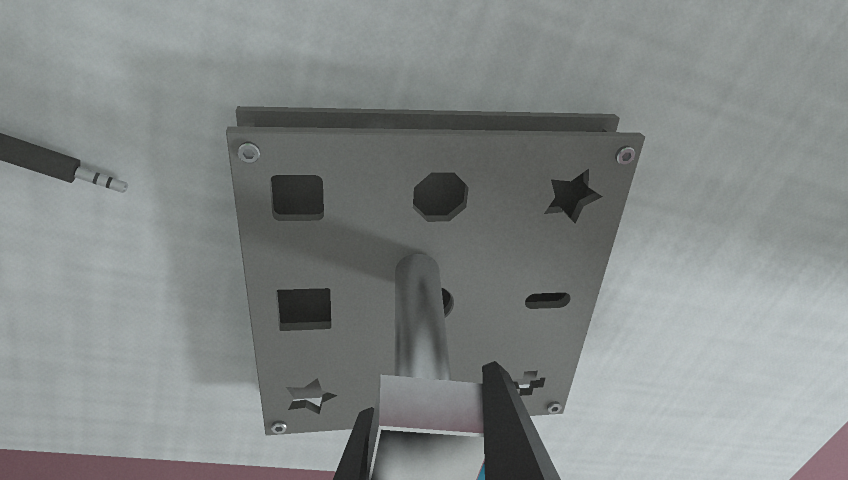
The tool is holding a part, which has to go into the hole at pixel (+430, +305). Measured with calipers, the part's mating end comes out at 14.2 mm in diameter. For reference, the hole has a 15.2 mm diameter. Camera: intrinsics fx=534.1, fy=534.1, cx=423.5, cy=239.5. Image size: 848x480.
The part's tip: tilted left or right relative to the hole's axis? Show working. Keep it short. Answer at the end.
Tip at (417, 271)
50 mm back along its center line: (423, 396)
If it were straight, that would be at (445, 391)
The difference has a component of 22.1 px left
At about 4.15 px/mm, that's 22.1 / 4.15 = 5.3 mm
Its tail end leans asin(5.3 / 50) = 6° that way, so its tip points right
=> right
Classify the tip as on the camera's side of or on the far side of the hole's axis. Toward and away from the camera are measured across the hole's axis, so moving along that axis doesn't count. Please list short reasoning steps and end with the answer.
Tip at (417, 271), hole at (430, 305)
Gap along the axis ≈ 0.9 mm
Pushed straight in, it lands at (416, 270)
Its miss has a component of 37.1 px towards the camera
Scale that way ≈ 2.41 px/mm
Offset = 37.1 / 2.41 = 15.4 mm
=> camera's side
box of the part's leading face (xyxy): [395, 253, 439, 289]
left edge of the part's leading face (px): (395, 275)
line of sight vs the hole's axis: 40°
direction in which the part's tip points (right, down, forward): [-0.04, -0.55, 0.83]
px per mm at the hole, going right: 3.0
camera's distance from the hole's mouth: 18.1 cm
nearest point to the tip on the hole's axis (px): (430, 306)
